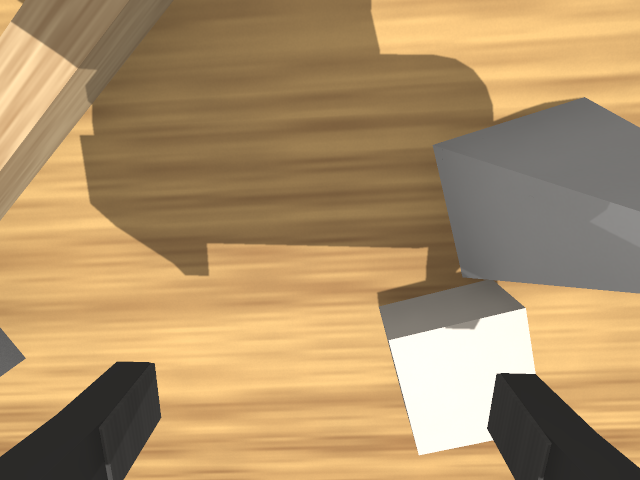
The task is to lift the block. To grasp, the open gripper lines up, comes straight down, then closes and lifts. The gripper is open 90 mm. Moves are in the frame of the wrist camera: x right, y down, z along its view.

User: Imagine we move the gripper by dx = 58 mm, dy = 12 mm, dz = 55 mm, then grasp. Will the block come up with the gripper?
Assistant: Yes

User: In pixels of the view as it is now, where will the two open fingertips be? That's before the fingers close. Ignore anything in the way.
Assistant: (352, 363) and (566, 370)

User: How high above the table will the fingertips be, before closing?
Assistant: 15 mm
